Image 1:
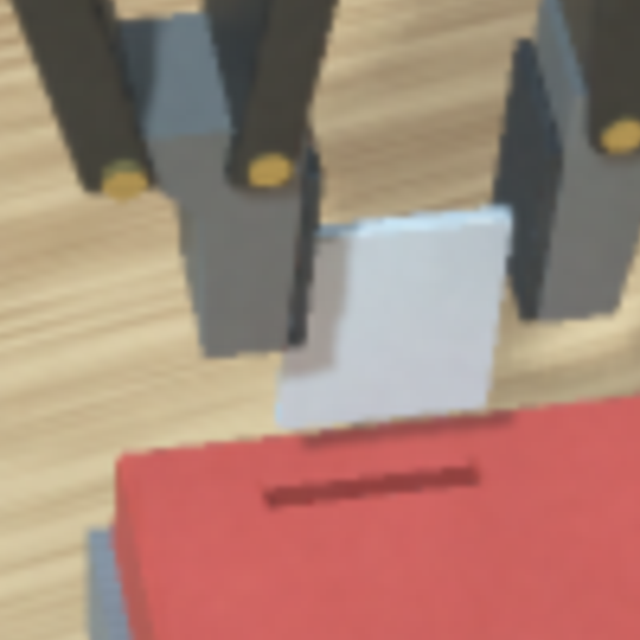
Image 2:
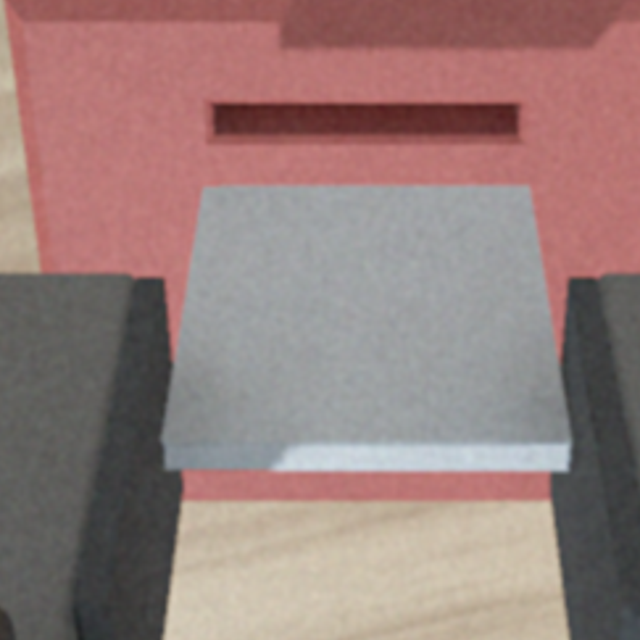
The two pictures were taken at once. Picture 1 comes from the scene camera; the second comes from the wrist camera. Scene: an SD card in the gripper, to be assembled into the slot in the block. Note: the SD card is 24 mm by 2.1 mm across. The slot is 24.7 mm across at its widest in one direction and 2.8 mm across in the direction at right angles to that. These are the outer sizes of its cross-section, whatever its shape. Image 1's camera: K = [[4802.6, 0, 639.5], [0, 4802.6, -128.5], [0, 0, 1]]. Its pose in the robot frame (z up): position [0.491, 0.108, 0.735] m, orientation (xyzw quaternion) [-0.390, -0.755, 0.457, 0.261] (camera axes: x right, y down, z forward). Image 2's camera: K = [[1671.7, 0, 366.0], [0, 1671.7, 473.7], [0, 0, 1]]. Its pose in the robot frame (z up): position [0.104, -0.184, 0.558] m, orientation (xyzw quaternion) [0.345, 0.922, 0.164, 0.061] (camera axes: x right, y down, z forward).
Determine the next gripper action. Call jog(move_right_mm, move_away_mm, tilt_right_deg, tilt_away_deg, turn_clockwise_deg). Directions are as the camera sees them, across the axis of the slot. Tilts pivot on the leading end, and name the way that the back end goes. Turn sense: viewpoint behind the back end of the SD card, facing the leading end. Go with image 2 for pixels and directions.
jog(0.0, 0.0, 0, 0, 0)
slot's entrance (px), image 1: (372, 483)
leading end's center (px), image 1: (380, 412)
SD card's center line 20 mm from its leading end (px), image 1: (394, 295)
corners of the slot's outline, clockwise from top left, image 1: (264, 485), (474, 461), (479, 480), (269, 505)
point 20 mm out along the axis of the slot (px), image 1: (385, 370)
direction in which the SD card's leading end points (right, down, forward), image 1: [-0.11, 0.72, 0.68]
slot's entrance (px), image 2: (366, 122)
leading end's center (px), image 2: (366, 197)
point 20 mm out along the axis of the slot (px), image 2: (366, 247)
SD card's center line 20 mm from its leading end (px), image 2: (366, 345)
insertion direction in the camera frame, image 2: [0.00, -0.61, 0.79]
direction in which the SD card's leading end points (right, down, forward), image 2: [0.00, -0.61, 0.79]
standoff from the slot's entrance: 12.7 mm
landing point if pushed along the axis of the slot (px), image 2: (366, 122)
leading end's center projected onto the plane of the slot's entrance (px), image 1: (372, 483)
